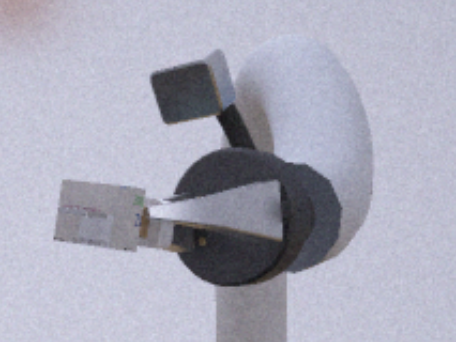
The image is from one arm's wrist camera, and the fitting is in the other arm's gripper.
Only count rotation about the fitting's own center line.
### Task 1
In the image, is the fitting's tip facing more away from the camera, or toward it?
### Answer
Toward
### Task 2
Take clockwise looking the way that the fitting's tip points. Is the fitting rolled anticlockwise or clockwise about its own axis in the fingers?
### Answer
Anticlockwise
